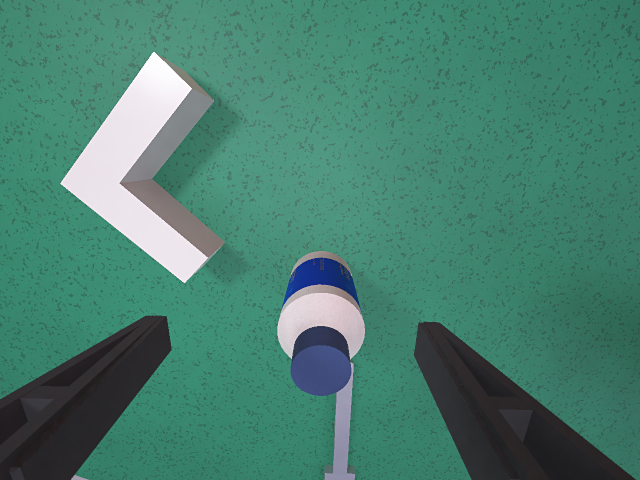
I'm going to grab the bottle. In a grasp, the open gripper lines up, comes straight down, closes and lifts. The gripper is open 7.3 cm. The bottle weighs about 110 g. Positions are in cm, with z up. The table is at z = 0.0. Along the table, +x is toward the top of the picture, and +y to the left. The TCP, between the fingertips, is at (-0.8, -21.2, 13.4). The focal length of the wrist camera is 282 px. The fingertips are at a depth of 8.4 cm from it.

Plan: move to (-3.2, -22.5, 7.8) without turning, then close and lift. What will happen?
It slips out as the fingers close.

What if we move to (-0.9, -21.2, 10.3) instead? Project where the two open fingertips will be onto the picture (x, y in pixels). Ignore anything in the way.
(209, 290) and (391, 294)

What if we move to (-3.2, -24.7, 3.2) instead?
(305, 274) and (415, 276)
